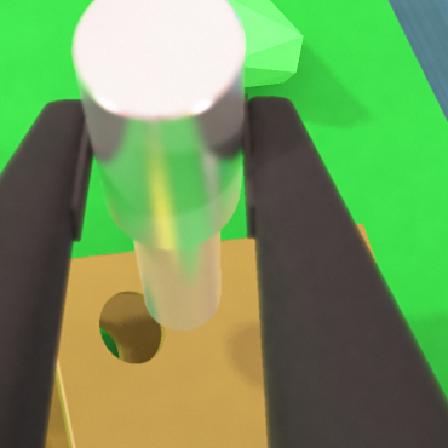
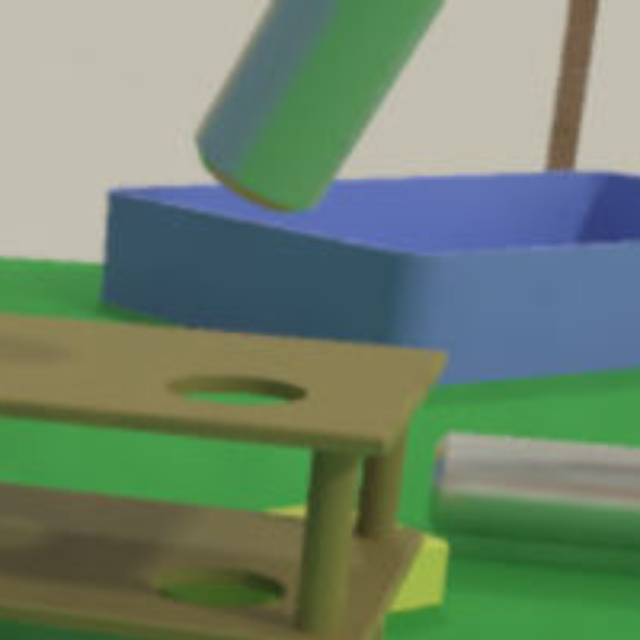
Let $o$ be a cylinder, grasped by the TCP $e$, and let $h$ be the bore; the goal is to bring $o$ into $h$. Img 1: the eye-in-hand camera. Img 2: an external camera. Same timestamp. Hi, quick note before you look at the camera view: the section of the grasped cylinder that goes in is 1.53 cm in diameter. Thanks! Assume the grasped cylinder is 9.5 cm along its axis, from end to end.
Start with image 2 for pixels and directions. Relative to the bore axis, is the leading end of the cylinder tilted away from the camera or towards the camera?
Away
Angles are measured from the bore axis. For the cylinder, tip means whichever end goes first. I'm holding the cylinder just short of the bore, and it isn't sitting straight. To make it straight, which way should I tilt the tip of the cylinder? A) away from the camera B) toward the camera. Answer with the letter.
B
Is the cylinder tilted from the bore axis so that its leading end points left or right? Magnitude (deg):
Left, 26°
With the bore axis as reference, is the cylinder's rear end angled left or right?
Right
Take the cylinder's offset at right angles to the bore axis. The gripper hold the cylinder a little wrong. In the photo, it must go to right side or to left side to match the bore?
Right side
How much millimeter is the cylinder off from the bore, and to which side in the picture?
0.6 mm to the left
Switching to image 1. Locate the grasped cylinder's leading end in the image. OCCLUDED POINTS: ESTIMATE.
[182, 295]
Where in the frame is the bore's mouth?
[132, 326]
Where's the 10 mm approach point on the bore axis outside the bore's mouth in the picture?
[152, 312]
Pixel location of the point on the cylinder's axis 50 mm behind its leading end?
[172, 190]
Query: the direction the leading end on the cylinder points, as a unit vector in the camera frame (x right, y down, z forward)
[0.01, 0.57, 0.82]
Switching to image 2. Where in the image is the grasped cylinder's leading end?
[248, 181]
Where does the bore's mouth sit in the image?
[235, 389]
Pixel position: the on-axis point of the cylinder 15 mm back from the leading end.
[324, 54]
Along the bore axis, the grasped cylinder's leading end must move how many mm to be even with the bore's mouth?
22.2 mm
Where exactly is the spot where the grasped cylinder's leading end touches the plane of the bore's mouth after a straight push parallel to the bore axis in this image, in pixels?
[230, 388]
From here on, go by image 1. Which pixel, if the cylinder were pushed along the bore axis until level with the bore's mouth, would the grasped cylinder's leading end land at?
[136, 327]
